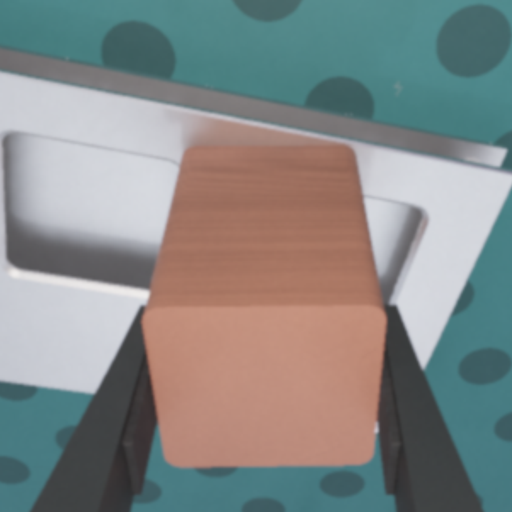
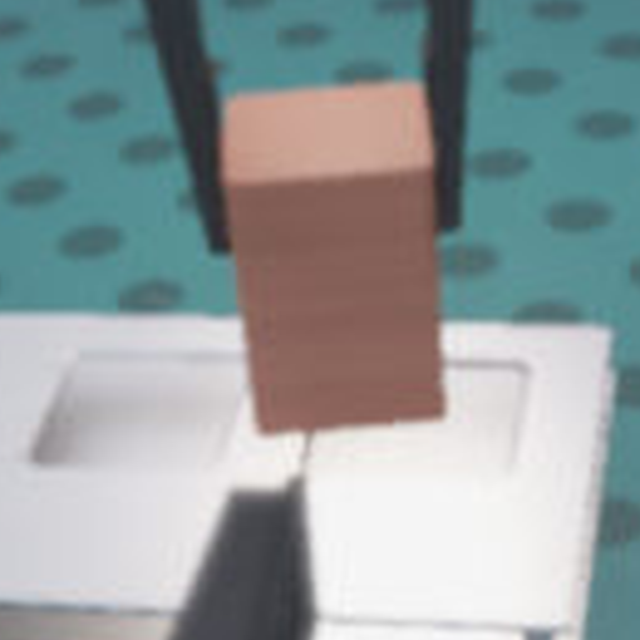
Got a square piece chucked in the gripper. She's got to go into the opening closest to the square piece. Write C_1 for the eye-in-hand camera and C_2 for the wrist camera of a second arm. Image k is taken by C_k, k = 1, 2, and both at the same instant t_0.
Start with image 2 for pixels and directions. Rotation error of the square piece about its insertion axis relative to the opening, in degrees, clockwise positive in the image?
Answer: -12
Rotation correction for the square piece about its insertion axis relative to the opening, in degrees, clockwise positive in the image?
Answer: +12
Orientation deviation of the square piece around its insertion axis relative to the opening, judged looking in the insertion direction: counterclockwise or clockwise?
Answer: counterclockwise
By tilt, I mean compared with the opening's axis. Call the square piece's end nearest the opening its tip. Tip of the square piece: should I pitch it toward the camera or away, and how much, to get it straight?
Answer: Away, 3°
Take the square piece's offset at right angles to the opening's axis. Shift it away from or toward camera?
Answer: Toward
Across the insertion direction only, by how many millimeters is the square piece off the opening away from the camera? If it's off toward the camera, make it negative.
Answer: +11 mm
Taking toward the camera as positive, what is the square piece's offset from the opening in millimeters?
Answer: -11 mm
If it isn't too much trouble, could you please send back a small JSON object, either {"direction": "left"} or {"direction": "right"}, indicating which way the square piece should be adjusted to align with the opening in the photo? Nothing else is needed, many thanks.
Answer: {"direction": "right"}
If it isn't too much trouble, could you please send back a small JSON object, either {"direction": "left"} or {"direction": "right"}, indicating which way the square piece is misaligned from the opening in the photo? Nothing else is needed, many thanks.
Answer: {"direction": "left"}
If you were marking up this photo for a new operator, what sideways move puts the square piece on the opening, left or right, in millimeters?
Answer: Right, 11 mm
